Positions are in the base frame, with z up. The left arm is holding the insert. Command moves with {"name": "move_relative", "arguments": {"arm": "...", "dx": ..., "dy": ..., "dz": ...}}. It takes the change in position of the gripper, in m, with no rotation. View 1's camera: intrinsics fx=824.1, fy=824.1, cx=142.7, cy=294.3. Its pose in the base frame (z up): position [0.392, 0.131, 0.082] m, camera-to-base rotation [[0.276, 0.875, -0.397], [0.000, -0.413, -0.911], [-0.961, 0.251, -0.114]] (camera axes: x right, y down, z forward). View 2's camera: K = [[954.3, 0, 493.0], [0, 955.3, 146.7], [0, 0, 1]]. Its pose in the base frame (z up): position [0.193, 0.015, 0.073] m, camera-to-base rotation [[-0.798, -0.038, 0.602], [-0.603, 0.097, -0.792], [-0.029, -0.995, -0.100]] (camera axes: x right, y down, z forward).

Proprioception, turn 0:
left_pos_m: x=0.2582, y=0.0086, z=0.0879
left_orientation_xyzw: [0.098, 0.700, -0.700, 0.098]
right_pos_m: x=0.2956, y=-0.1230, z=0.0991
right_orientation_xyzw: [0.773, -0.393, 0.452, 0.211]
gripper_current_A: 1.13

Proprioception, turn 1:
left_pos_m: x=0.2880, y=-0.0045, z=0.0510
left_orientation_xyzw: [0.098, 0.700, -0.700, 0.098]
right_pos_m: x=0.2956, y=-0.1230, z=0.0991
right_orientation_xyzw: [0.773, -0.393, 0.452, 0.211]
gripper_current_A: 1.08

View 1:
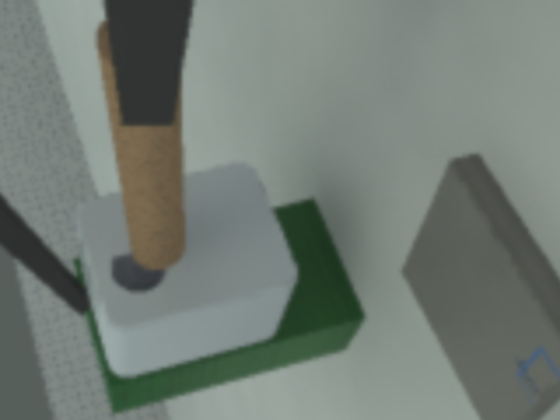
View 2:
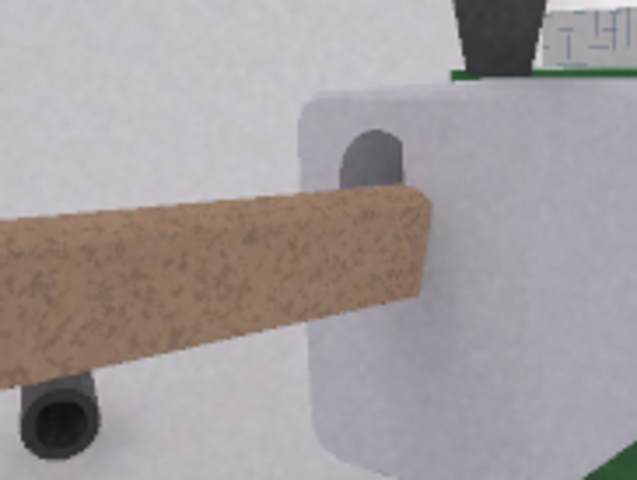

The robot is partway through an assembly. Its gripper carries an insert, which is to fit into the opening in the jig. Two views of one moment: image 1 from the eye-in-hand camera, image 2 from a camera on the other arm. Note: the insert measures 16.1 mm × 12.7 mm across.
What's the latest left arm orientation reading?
[0.098, 0.700, -0.700, 0.098]
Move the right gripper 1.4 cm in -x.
{"name": "move_relative", "arguments": {"arm": "right", "dx": -0.0140, "dy": 0.0000, "dz": 0.0000}}
